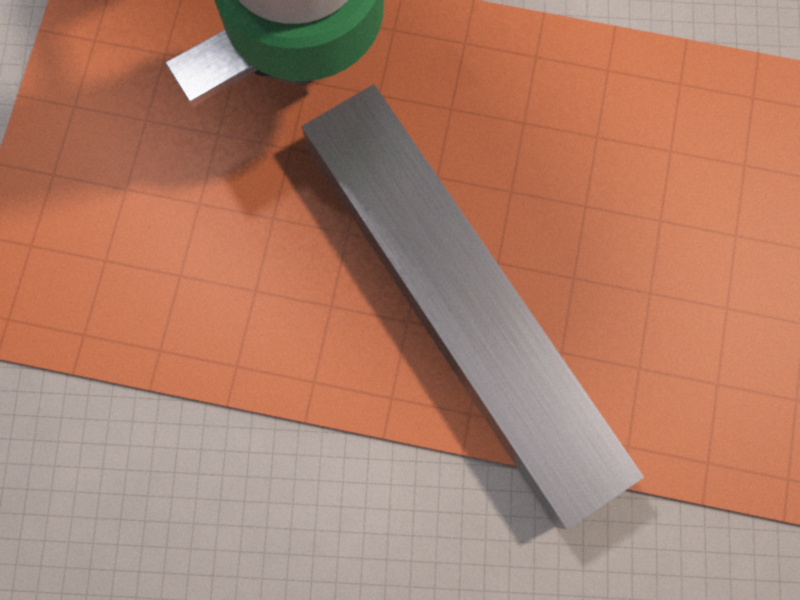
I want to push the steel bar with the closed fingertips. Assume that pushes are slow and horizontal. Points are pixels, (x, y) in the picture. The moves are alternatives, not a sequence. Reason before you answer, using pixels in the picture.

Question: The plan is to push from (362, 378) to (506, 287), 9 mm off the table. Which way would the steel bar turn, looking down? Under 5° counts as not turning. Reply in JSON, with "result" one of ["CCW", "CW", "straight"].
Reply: Center of mass: (462, 300)
Looking along the push, its line passes 6 mm right of the center of mass.
Pushing on the right turns it counterclockwise.
Answer: {"result": "CCW"}

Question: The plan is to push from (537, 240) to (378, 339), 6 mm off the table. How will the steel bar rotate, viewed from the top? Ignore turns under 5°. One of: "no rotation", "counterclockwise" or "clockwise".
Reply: Center of mass: (462, 300)
Looking along the push, its line passes 7 mm right of the center of mass.
Pushing on the right turns it counterclockwise.
Answer: counterclockwise

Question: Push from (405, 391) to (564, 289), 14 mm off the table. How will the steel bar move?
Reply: Center of mass: (462, 300)
Looking along the push, its line passes 22 mm right of the center of mass.
Pushing on the right turns it counterclockwise.
Answer: It slides, and turns counterclockwise by about 35° (seen from above).

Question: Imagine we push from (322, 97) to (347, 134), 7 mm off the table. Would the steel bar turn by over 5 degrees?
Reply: Center of mass: (462, 300)
The line of the push goes through the center of mass.
That leaves almost no lever to turn it.
Answer: No.

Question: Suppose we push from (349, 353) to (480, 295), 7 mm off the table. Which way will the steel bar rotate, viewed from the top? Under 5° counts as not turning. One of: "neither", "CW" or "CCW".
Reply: Center of mass: (462, 300)
The line of the push goes through the center of mass.
That leaves almost no lever to turn it.
Answer: neither

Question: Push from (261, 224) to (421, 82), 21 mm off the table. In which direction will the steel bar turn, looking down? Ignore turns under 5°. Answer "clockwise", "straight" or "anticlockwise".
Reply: Center of mass: (462, 300)
Looking along the push, its line passes 93 mm left of the center of mass.
Pushing on the left turns it clockwise.
Answer: clockwise
